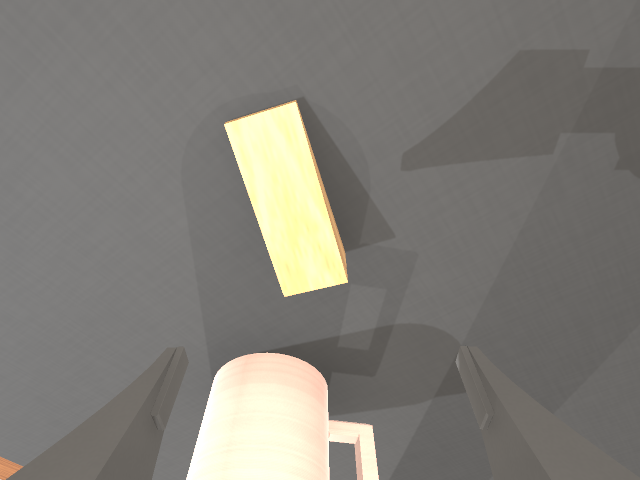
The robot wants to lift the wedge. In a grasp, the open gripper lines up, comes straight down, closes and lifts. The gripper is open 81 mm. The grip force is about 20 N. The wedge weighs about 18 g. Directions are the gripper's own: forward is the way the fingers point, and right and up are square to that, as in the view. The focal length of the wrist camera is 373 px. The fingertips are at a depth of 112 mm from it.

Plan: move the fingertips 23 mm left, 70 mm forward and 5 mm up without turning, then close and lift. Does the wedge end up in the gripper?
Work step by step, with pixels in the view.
Open fingertips: (181, 221) and (361, 220)
Their height above the table: 5 mm
Way in: clear.
The fingers overlap it by 13 mm from their tips.
Width at the pads: 31 mm
Once gripped, the pads press on it about 10° from head-on.
Weight: about 18 g
Center of mass: (297, 221), 1 mm horizontally from the middle of where it's gripped
The pads can hold that.
Answer: Yes.

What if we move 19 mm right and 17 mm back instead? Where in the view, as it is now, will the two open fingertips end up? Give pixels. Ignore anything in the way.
(239, 406) and (549, 406)

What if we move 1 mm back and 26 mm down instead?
(202, 407) and (442, 406)

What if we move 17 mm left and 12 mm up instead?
(120, 325) and (406, 324)

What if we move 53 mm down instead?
(215, 446) and (429, 446)

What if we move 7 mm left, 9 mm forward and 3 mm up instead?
(170, 323) and (426, 323)

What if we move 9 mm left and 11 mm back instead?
(142, 385) and (435, 384)

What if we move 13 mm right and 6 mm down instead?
(231, 366) and (494, 365)
